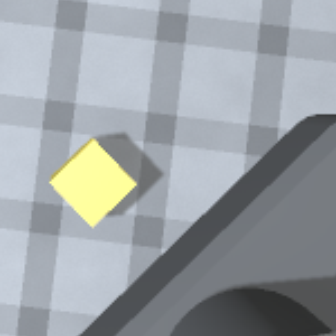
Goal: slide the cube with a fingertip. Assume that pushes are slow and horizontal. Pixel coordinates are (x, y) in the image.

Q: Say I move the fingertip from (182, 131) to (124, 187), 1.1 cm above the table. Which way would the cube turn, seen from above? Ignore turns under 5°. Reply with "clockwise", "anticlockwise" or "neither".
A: clockwise
